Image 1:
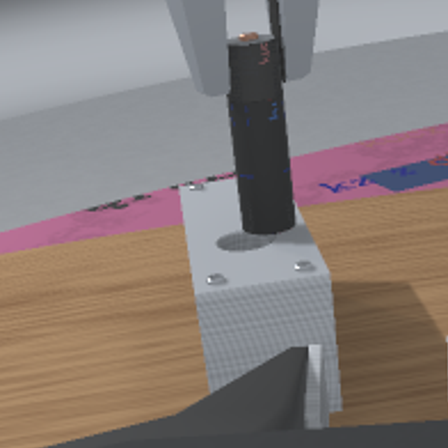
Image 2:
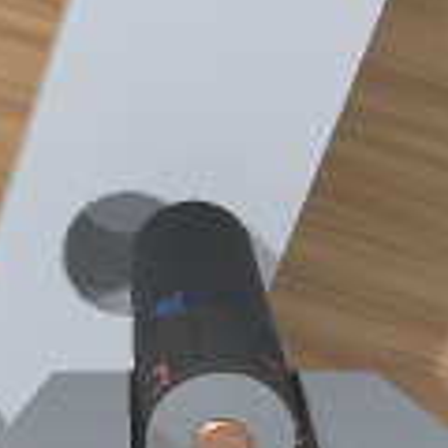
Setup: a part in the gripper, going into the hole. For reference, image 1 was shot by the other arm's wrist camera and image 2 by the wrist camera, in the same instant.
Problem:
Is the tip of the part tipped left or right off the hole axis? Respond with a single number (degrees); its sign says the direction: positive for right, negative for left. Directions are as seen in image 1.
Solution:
0
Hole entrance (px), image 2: [129, 257]
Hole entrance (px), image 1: [246, 239]
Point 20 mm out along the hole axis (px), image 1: [237, 166]
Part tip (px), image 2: [191, 259]
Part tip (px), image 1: [269, 226]
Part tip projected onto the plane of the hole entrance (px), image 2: [191, 254]
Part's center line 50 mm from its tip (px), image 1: [249, 39]
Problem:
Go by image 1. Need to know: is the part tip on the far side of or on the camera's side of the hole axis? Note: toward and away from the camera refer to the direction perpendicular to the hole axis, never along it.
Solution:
Far side
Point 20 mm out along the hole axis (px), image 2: [130, 317]
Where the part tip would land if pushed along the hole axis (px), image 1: [270, 232]
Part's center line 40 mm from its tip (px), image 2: [213, 396]
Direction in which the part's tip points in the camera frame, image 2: [0.00, -0.41, 0.91]
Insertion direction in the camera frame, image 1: [0.09, 0.87, 0.49]
